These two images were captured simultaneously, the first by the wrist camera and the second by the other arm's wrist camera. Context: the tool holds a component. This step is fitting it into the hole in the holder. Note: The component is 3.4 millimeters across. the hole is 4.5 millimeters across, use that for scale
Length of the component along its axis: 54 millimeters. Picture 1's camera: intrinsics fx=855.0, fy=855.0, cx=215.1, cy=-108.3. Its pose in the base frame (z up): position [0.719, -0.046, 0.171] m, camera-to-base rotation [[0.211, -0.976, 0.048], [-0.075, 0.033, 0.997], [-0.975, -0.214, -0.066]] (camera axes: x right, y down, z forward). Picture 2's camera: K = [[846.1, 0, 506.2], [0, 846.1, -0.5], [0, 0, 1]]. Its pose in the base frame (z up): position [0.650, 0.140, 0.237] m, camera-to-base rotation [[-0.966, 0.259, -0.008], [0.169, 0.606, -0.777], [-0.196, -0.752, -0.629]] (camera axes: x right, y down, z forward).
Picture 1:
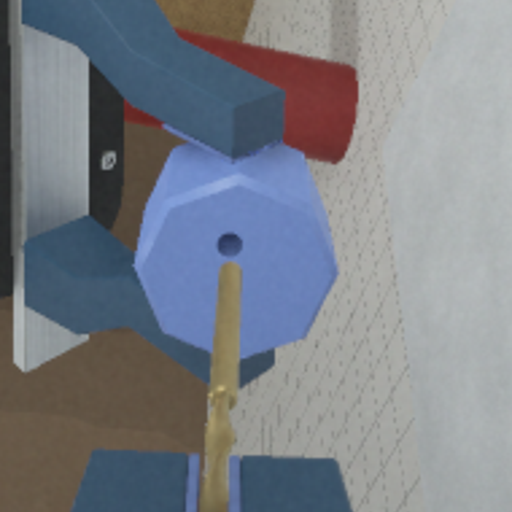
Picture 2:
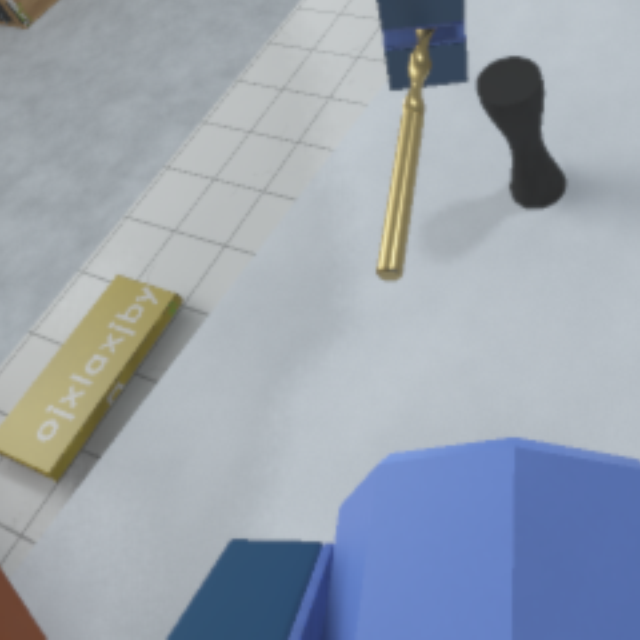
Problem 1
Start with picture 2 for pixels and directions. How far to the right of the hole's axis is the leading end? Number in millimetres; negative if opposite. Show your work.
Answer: Leading end at [389, 276], hole at [462, 491]
Gap along the axis ≈ 23.6 mm
Pushed straight in, it lands at [360, 488]
Its miss has a component of 101.3 px left
Scale that way ≈ 9.76 px/mm
Offset = 101.3 / 9.76 = 10.4 mm
=> -10.4
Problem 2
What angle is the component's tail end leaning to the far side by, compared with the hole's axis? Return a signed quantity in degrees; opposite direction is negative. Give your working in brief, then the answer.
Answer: Leading end at [389, 276]
30 mm back along its center line: [417, 86]
If it were straight, that would be at [413, 90]
The difference has a component of 4.5 px to the near side
At about 4.38 px/mm, that's 4.5 / 4.38 = 1.0 mm
Its tail end leans asin(1.0 / 30) = 2° that way, so its leading end points to the far side
=> -2
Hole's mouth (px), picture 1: [229, 245]
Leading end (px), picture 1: [230, 271]
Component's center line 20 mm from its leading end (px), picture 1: [224, 373]
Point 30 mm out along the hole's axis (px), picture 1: [228, 368]
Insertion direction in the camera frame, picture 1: [0.02, -0.16, 0.99]
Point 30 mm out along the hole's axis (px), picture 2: [476, 232]
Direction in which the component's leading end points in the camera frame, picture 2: [-0.04, 0.71, -0.70]
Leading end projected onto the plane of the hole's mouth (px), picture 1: [231, 188]
